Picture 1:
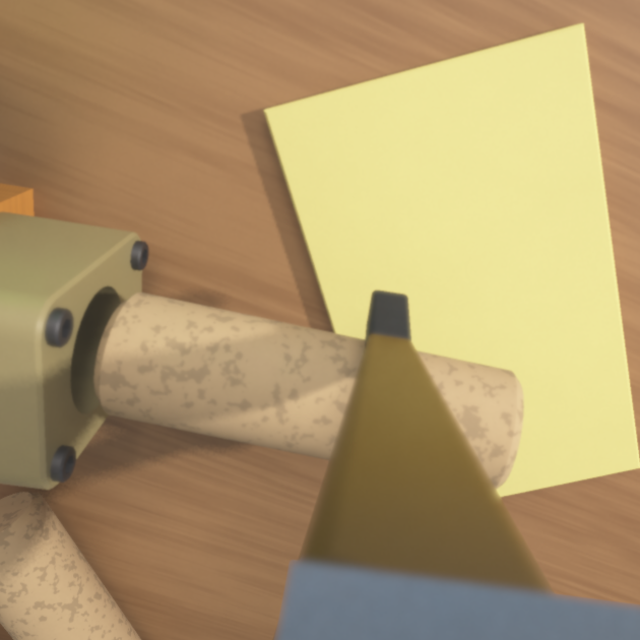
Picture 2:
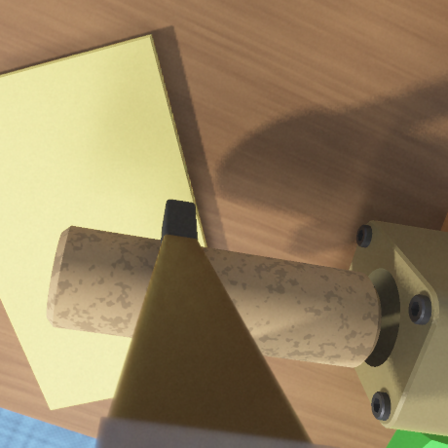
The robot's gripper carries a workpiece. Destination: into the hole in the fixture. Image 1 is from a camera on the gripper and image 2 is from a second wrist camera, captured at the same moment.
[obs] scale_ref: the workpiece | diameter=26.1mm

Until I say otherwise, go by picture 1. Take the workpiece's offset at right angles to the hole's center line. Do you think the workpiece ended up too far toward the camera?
Yes
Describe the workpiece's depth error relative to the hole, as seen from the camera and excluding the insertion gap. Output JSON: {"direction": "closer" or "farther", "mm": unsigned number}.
{"direction": "closer", "mm": 1.5}
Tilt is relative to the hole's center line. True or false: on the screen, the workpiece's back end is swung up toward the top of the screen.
False
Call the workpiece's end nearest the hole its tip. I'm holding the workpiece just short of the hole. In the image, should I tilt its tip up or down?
Down
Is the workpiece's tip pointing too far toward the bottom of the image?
No
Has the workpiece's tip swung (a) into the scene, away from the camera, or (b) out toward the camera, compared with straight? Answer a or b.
a
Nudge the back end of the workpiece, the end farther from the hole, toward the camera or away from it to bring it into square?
Away from it
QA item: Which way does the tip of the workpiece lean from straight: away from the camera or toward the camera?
The tip leans 2° away from the camera.
